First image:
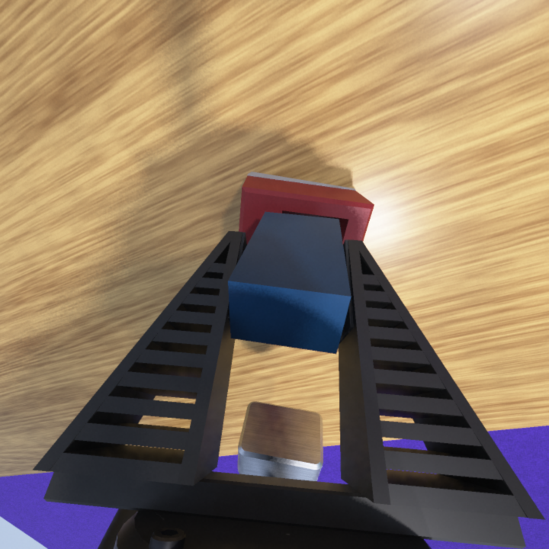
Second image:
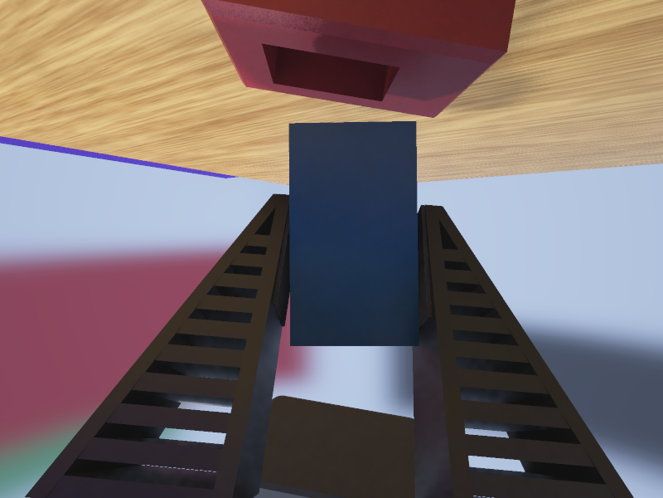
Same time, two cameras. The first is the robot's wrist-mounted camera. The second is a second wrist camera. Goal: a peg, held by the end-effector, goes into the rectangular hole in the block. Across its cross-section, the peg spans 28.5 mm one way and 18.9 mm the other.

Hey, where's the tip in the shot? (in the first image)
(299, 237)

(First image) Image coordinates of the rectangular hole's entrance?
(311, 236)

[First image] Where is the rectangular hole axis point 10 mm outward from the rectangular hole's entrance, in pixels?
(314, 244)

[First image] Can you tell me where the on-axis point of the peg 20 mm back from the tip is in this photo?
(295, 261)

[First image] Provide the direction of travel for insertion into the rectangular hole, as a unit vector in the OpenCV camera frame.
[-0.01, -0.48, 0.88]

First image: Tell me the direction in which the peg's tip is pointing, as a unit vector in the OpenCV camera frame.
[0.15, -0.52, 0.84]

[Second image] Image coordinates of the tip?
(350, 136)

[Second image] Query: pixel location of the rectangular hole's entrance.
(329, 76)

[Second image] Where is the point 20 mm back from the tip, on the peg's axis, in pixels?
(351, 216)

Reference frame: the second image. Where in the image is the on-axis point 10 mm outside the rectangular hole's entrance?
(323, 118)

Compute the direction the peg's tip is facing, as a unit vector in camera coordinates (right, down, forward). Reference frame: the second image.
[-0.01, -1.00, 0.02]

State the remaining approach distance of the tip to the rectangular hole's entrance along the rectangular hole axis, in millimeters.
12.4 mm

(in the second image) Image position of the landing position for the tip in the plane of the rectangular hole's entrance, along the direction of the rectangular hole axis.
(358, 86)

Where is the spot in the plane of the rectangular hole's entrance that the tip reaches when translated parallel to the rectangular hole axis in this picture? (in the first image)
(296, 227)

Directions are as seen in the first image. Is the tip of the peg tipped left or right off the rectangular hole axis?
Right

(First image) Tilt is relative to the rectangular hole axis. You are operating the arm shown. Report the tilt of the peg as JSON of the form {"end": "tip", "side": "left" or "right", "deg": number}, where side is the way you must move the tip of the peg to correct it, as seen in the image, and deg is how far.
{"end": "tip", "side": "left", "deg": 10}

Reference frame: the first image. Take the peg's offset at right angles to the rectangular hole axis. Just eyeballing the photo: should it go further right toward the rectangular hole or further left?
It should go further right.

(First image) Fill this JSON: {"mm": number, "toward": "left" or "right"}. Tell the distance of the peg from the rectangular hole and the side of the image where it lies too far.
{"mm": 5.1, "toward": "left"}

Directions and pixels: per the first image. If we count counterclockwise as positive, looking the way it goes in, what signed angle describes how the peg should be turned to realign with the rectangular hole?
-4°

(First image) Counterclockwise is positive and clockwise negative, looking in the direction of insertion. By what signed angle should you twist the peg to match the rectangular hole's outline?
-4°

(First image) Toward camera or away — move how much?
6.0 mm away from the camera.

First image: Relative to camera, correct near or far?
Far

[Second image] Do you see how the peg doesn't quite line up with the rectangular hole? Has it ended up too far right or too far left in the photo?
It's ended up too far right.

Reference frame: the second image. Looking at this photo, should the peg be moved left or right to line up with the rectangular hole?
It should be moved left.
